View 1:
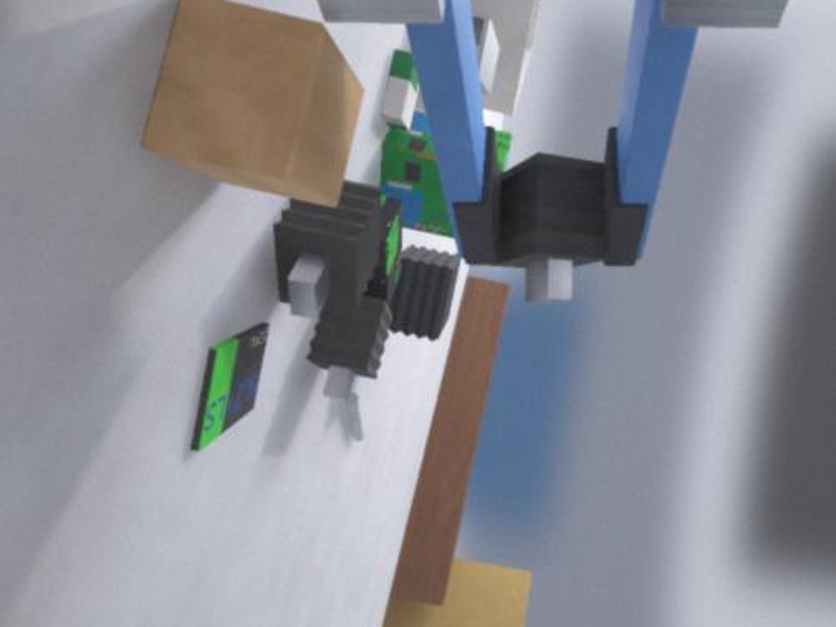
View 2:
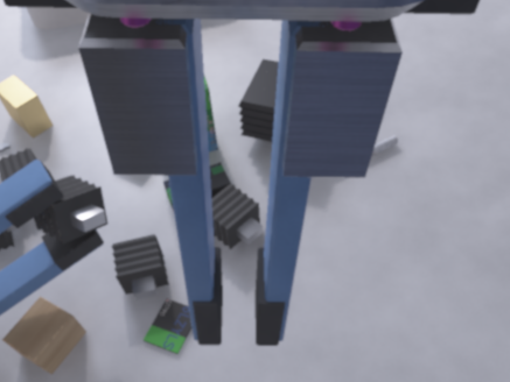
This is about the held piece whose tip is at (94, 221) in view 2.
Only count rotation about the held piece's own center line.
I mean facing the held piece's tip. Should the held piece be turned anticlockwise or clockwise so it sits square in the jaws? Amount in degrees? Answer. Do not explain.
Anticlockwise, 28°
